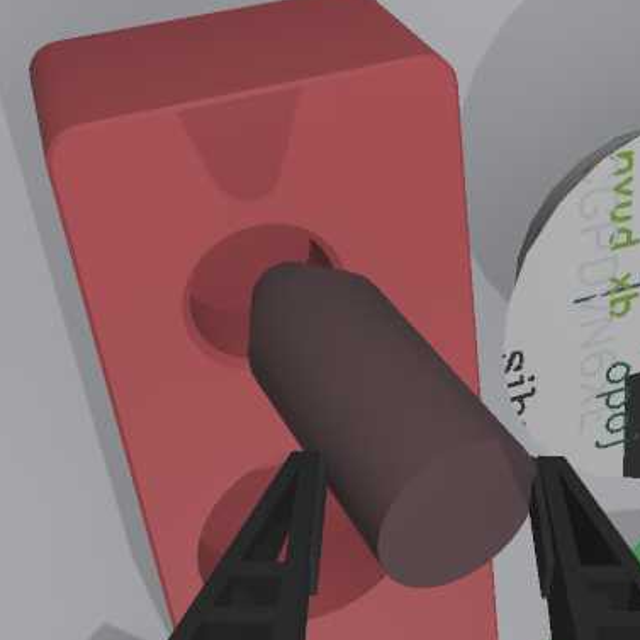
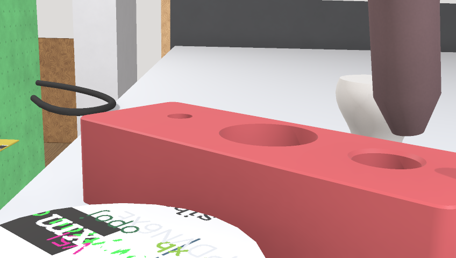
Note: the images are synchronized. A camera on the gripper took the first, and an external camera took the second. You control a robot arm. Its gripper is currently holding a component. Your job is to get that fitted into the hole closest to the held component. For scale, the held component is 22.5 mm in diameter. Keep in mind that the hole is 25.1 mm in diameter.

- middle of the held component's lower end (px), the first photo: (284, 291)
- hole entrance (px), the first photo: (266, 299)
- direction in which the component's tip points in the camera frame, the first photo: [-0.50, -0.47, 0.73]
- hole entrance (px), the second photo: (386, 158)
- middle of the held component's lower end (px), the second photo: (407, 131)
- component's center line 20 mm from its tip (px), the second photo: (405, 76)
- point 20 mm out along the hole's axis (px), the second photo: (391, 104)
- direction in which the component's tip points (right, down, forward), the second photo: [0.13, 0.95, 0.28]
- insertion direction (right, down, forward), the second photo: [-0.02, 0.97, 0.22]
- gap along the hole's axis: 11.6 mm
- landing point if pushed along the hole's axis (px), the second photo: (404, 162)
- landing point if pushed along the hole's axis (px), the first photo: (267, 258)
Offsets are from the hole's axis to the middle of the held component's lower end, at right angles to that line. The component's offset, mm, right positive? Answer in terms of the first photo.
3.1 mm
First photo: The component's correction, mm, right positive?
-3.1 mm
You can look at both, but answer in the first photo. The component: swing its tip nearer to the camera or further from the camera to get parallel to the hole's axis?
further
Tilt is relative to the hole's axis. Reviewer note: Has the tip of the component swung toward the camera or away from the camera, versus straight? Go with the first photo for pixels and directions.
The tip has swung 6° toward the camera.
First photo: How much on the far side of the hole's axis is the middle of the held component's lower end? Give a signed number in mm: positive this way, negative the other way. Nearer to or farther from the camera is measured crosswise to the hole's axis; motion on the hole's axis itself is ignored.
-7.0
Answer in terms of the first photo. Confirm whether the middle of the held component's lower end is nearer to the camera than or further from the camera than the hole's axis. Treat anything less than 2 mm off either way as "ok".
nearer
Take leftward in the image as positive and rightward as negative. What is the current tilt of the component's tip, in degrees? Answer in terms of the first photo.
7°
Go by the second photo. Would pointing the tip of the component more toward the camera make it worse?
No
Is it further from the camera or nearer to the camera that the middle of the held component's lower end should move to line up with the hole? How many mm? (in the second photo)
further, 4.0 mm
